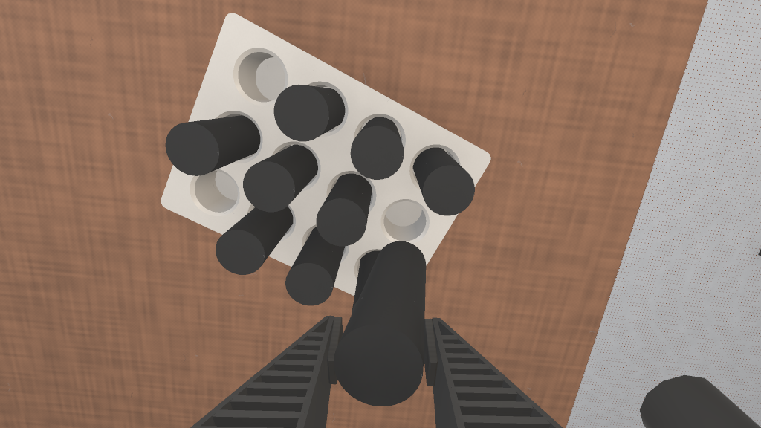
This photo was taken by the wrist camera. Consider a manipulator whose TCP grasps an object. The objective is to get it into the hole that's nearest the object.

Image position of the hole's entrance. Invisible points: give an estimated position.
[405, 222]
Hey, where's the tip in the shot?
[400, 265]
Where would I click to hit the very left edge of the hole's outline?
[384, 224]
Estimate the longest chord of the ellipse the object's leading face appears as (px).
50
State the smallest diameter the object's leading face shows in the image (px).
47
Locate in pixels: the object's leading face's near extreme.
[398, 241]
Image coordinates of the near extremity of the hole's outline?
[402, 202]
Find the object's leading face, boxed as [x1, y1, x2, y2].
[376, 241, 425, 288]
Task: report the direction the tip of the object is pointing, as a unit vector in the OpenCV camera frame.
[0.12, -0.20, 0.97]
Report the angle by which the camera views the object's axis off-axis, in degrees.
19
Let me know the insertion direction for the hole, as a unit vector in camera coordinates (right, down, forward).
[0.01, -0.30, 0.95]
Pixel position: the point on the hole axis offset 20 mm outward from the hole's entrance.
[406, 233]
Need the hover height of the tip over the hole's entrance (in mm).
57.7
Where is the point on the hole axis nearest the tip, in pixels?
[410, 260]
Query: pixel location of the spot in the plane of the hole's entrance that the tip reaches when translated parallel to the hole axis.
[397, 226]
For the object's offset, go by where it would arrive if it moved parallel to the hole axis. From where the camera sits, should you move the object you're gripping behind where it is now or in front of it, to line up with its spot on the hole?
In front
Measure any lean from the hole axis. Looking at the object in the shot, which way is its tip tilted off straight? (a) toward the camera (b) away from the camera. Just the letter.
b
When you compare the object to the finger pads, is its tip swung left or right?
Right
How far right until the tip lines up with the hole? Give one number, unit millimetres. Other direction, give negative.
+4.9
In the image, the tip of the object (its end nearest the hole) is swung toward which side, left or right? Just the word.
right
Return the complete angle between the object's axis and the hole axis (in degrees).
9
